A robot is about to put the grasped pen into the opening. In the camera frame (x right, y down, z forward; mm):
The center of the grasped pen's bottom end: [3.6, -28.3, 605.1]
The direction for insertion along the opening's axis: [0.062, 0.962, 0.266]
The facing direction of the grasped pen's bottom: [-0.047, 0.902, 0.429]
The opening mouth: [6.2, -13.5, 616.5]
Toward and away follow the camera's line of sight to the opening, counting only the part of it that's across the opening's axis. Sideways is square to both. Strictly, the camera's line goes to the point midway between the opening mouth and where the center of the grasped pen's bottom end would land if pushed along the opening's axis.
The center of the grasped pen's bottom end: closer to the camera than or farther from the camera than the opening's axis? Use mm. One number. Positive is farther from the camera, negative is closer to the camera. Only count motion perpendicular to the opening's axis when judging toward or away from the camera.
-7.0
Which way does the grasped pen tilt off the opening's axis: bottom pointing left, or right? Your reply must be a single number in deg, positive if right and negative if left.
-6
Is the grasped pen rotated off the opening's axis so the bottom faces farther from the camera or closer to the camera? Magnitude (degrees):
10° farther
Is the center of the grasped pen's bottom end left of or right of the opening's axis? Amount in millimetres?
1.6 mm left
